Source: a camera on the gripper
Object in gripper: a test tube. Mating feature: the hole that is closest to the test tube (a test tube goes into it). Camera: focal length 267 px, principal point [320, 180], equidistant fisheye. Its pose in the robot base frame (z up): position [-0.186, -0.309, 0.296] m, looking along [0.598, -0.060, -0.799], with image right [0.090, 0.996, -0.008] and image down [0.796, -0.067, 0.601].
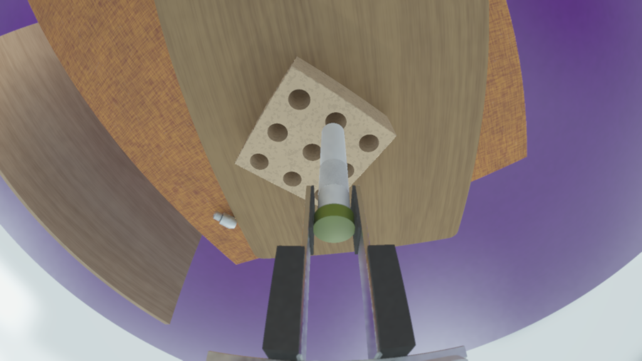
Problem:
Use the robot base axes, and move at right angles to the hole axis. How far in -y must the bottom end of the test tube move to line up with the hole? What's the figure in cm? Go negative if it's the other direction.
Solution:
-0.36

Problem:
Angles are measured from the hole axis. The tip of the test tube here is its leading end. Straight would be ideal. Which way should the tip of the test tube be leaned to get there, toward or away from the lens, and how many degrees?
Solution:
Away from the lens, 2°

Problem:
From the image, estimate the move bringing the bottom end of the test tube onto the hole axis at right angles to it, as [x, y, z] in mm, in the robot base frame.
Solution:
[3.4, 3.6, 0.0]

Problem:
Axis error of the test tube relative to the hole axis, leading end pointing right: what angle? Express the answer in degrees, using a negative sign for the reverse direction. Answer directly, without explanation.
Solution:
1

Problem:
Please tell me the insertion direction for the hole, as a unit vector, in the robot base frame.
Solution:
[0.00, 0.00, -1.00]

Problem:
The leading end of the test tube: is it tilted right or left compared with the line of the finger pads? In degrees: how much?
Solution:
right, 1 degree

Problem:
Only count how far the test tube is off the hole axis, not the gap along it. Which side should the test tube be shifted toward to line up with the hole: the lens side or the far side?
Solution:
the far side

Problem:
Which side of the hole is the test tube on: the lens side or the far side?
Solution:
the lens side

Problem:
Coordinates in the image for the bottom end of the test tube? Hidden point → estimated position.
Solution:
[332, 132]

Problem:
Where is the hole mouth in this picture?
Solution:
[335, 122]

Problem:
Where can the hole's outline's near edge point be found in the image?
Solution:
[335, 112]

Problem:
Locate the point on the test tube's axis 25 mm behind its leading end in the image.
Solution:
[333, 147]

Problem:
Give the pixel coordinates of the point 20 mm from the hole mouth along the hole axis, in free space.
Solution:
[336, 130]

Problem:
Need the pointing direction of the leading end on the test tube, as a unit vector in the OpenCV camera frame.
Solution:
[0.03, -0.64, 0.77]

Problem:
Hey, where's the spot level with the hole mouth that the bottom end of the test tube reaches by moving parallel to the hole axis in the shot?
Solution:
[331, 119]
